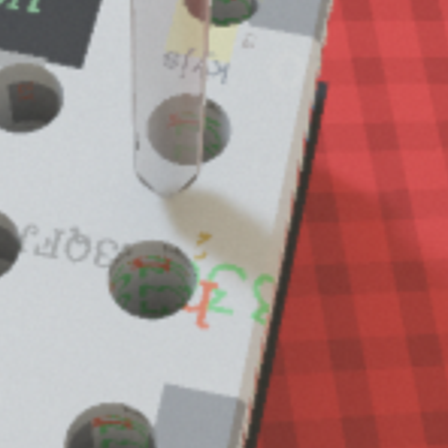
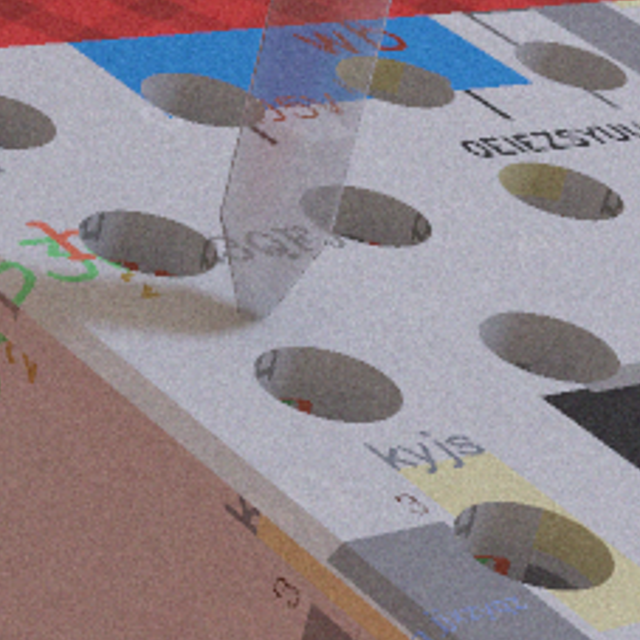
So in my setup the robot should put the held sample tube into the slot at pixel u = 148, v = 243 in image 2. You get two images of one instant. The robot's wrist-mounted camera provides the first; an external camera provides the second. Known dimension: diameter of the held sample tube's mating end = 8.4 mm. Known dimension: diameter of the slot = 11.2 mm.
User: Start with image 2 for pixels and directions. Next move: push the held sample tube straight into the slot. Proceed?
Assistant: Not yet. Move the held sample tube 9 mm to the left and 9 mm away from the viewer. Then push it straight in.
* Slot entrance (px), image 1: (151, 279)
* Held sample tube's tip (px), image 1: (166, 193)
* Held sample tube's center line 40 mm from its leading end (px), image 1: (170, 6)
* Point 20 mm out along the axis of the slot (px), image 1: (151, 202)
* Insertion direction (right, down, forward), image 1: [-0.02, 0.44, 0.90]
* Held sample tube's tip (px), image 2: (252, 315)
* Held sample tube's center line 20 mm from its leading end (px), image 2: (312, 73)
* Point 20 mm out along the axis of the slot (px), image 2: (203, 7)
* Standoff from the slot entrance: 0 mm
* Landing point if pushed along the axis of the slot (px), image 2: (251, 316)
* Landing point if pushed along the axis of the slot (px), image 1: (166, 194)
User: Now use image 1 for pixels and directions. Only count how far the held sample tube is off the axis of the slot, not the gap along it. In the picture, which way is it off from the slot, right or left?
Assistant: right
